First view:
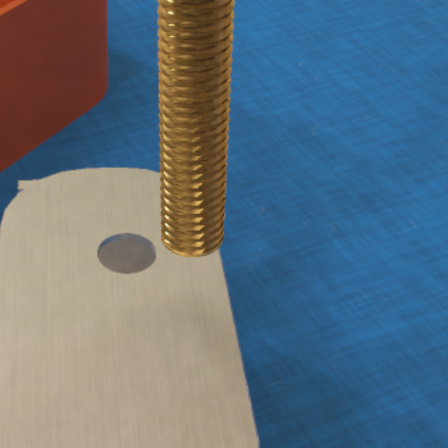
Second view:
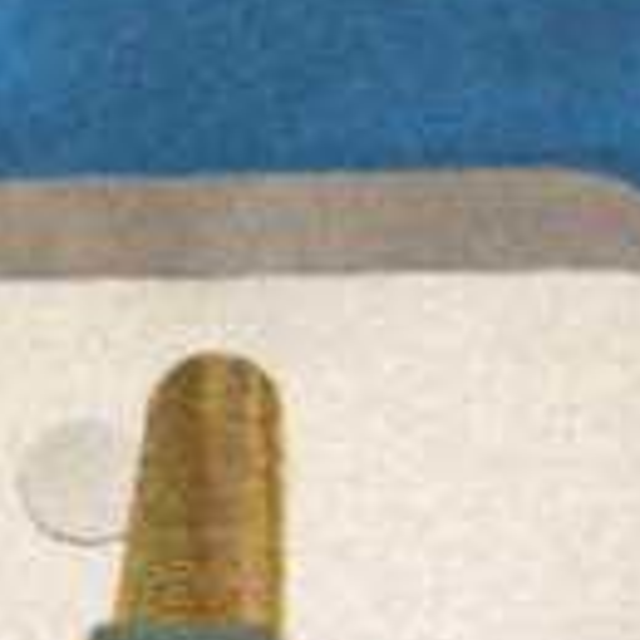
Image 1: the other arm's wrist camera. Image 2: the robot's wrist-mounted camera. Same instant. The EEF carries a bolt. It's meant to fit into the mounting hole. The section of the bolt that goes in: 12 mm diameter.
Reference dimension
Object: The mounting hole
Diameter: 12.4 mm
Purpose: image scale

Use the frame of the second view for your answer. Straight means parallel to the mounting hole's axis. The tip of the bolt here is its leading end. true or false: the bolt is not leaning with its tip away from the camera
true
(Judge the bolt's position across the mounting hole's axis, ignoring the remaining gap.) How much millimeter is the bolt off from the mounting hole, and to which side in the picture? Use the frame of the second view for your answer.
11 mm to the right
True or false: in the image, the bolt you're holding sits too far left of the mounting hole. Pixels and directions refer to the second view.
False
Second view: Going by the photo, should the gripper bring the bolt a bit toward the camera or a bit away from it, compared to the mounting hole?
A bit away from the camera, 13 mm.
